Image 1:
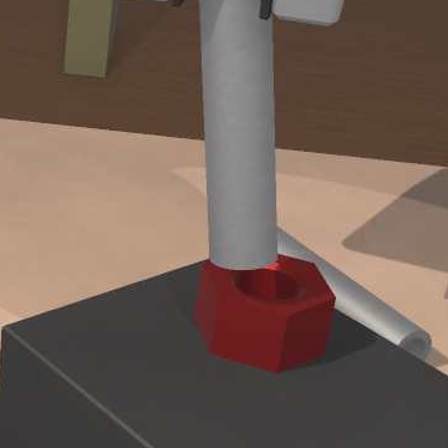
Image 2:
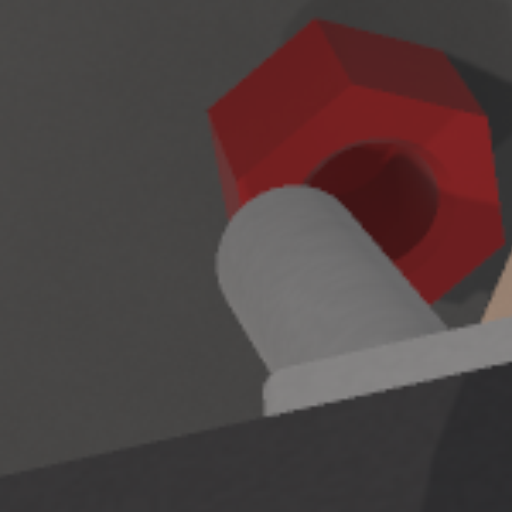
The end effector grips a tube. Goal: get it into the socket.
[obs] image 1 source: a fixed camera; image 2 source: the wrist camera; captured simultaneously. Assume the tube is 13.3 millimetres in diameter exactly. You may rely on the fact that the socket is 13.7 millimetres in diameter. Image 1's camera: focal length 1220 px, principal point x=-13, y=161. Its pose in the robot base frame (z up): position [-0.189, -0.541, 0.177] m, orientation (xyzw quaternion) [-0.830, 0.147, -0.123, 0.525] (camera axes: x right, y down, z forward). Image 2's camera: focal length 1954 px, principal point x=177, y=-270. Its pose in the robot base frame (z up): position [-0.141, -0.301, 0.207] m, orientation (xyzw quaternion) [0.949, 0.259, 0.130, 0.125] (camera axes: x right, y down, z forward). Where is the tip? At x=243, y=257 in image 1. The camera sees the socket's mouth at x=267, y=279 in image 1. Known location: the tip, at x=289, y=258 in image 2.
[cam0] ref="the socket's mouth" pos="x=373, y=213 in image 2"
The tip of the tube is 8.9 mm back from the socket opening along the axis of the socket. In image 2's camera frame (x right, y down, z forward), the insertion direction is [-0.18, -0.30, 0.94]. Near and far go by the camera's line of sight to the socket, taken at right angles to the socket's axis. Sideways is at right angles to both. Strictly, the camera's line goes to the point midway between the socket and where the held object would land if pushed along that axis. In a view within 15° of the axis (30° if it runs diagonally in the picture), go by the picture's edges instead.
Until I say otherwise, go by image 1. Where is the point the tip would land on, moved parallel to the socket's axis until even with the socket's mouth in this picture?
x=237, y=295
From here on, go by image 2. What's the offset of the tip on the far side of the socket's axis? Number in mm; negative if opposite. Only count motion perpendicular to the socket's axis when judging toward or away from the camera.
-5.9
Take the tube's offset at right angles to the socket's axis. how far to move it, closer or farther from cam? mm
farther, 5.9 mm
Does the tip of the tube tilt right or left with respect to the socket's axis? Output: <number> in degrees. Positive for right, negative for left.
-6
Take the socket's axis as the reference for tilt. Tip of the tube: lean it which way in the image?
Right
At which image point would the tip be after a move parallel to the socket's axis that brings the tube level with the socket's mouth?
x=267, y=205
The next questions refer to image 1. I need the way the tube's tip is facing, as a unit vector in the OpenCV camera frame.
[0.09, 0.95, 0.28]
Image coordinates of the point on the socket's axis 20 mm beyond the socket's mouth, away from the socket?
x=282, y=193
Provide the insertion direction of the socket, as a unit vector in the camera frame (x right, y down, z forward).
[-0.05, 0.91, 0.42]
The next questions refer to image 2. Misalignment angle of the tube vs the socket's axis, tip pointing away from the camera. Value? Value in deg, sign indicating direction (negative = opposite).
10
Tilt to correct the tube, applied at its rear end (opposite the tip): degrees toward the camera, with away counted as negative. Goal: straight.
-10°
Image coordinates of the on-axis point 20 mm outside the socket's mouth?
x=438, y=339
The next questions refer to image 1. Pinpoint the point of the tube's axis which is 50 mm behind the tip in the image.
x=235, y=9
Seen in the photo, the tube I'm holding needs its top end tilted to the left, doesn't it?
No
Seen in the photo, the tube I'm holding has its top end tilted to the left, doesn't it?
Yes
